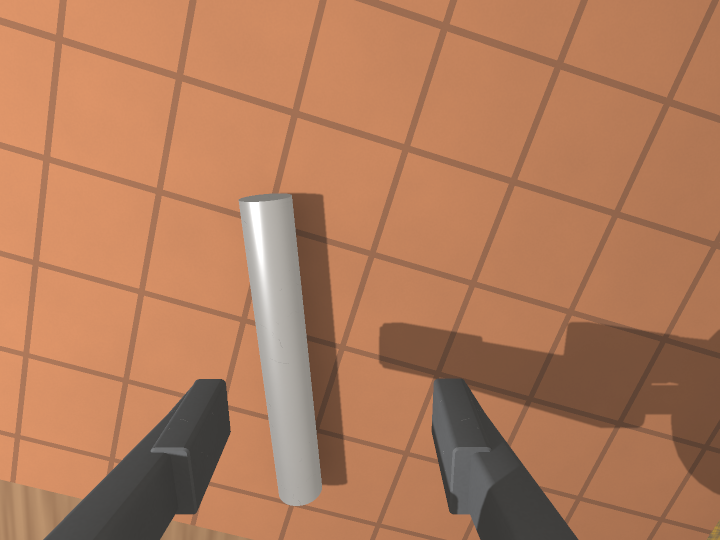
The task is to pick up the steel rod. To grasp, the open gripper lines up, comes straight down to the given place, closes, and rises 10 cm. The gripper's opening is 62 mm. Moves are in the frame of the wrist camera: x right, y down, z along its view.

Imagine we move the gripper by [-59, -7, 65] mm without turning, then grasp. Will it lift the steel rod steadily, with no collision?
No

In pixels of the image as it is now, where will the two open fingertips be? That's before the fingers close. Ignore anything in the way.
[134, 348] and [275, 348]

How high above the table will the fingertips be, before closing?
4 mm
